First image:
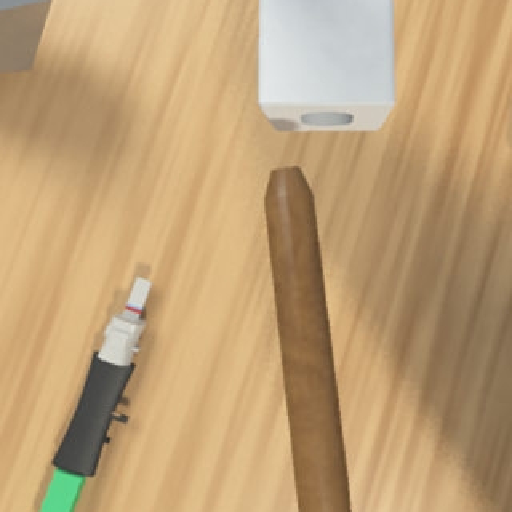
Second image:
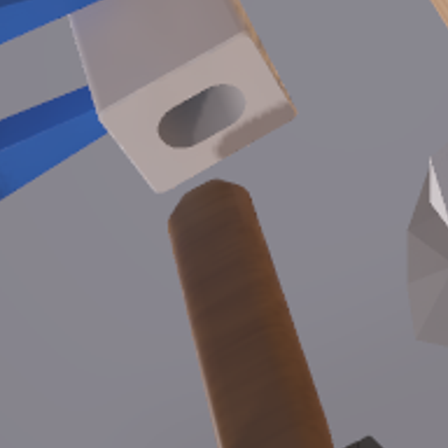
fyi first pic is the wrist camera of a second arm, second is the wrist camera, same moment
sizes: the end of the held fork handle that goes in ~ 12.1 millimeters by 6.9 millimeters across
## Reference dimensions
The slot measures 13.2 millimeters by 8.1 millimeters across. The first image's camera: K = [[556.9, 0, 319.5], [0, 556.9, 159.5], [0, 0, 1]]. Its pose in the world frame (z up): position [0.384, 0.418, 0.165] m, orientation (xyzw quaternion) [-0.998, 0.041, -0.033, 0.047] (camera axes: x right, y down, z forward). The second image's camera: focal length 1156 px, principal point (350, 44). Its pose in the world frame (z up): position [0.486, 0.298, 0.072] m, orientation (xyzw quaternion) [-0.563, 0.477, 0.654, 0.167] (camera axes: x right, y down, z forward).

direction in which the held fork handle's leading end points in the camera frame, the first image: [-0.12, -0.98, 0.13]
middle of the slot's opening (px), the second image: (202, 116)
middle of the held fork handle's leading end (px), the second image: (204, 196)
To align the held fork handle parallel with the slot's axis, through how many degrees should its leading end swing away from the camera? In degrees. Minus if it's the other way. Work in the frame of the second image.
-6
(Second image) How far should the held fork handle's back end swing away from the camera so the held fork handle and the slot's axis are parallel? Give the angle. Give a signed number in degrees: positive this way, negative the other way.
6
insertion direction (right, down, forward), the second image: [-0.34, -0.55, 0.76]
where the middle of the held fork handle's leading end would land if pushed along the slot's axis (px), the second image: (190, 159)
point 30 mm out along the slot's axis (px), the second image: (263, 263)
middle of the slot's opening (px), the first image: (326, 119)
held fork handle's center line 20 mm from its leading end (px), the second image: (231, 291)
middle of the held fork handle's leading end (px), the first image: (286, 170)
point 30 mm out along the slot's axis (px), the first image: (328, 317)
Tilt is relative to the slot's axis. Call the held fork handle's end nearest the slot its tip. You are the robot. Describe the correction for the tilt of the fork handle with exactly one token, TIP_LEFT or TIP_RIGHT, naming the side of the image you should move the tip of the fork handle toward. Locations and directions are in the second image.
TIP_LEFT
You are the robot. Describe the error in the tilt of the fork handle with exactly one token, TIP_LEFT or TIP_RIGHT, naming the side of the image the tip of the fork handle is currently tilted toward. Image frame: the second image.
TIP_RIGHT
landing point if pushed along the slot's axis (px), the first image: (286, 114)
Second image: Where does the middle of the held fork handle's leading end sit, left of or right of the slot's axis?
left
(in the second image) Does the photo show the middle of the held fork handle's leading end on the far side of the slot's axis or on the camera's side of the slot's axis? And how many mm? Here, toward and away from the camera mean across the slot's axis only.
7 mm to the far side
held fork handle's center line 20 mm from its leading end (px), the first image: (302, 310)
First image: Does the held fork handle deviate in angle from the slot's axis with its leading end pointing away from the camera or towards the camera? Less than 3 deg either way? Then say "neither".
neither
